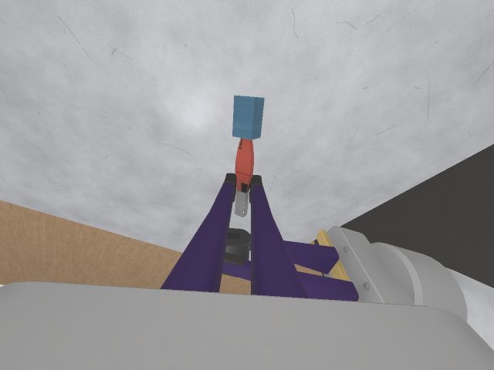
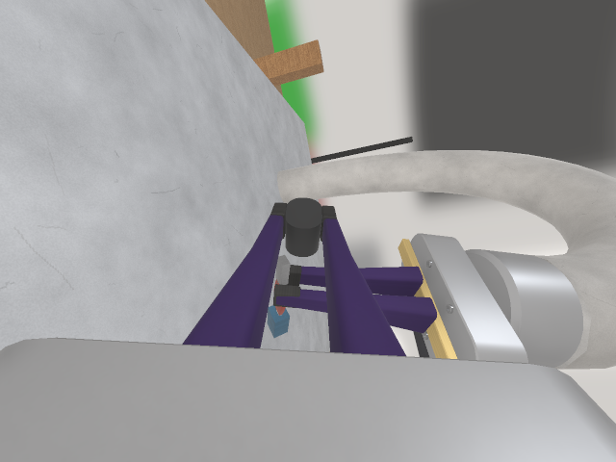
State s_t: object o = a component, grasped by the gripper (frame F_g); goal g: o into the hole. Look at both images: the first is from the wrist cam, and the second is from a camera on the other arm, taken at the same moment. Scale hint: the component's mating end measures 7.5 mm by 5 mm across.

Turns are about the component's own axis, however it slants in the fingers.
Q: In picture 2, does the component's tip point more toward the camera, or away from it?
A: toward
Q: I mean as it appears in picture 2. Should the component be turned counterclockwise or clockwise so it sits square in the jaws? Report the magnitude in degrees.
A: 31° clockwise
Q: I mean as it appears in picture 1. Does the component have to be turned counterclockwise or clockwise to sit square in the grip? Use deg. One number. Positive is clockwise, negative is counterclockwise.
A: -31
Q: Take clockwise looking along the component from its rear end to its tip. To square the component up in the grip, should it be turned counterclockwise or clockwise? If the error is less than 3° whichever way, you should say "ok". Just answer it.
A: counterclockwise
